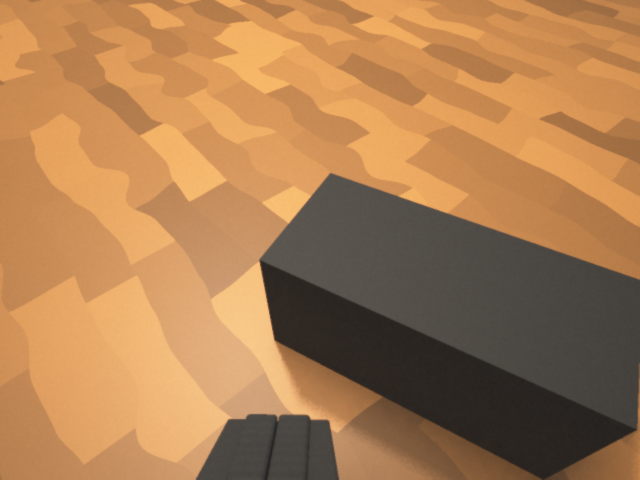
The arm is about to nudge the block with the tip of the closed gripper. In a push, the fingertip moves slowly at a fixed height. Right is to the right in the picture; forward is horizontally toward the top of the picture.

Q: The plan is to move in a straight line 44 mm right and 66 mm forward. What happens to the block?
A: It slides, and turns clockwise by about 30° (seen from above).
